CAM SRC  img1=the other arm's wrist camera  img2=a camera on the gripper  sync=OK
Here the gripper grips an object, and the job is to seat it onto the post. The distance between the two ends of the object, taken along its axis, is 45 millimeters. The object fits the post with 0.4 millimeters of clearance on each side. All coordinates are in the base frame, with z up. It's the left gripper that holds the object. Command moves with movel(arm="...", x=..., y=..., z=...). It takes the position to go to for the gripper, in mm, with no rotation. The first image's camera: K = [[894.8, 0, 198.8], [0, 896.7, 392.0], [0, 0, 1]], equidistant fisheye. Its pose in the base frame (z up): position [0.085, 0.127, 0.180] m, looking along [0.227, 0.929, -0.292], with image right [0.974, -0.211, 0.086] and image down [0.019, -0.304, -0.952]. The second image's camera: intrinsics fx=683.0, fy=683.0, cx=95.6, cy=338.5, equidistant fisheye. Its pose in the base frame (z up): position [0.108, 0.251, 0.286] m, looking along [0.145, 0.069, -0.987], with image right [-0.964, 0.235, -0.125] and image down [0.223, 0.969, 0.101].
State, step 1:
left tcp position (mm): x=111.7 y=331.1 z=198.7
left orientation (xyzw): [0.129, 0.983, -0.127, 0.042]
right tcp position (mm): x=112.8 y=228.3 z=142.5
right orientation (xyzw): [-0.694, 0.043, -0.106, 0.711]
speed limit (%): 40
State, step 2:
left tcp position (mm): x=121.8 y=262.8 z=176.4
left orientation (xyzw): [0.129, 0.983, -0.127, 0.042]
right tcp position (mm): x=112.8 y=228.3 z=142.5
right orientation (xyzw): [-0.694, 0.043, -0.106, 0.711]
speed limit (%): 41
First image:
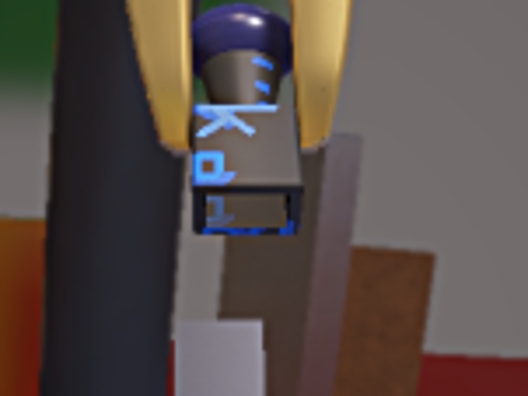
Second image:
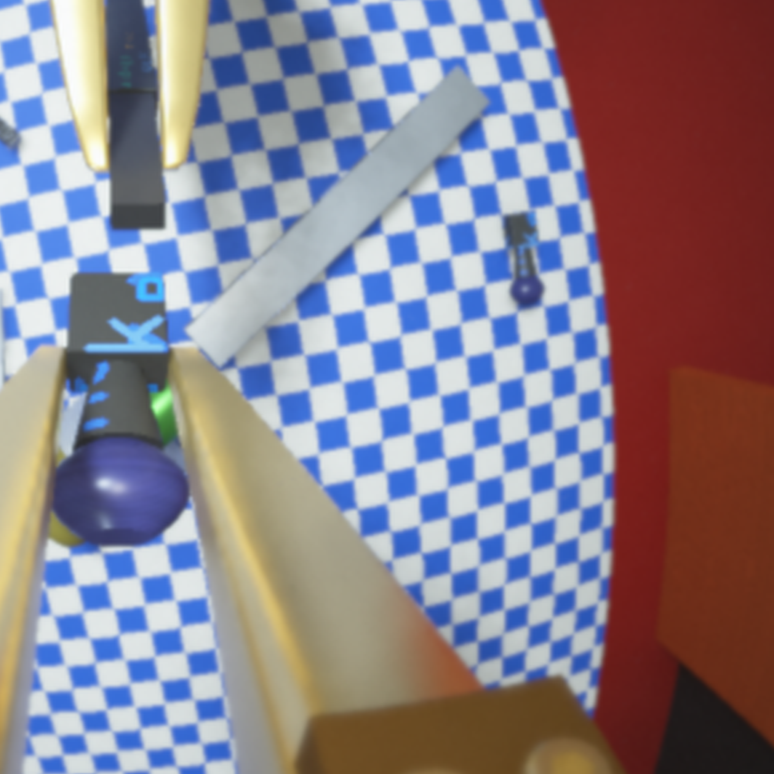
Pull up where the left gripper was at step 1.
x=111.7 y=331.1 z=198.7
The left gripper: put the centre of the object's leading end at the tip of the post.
movel(arm="left", x=115.7, y=249.5, z=161.5)
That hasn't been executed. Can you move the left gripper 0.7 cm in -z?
movel(arm="left", x=121.8, y=262.8, z=169.4)
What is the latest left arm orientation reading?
[0.129, 0.983, -0.127, 0.042]
